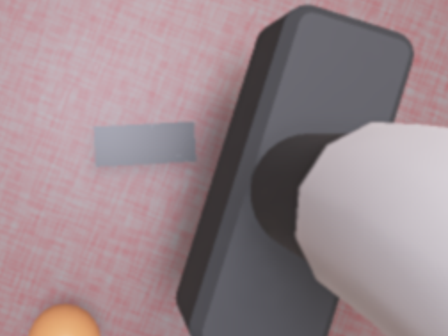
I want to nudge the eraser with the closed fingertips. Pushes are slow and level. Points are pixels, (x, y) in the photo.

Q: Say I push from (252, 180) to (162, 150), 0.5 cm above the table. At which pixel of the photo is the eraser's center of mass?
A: (144, 143)

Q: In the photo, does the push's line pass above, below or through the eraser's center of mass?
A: Through it

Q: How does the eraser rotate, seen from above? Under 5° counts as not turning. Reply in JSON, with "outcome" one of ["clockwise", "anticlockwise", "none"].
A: {"outcome": "none"}
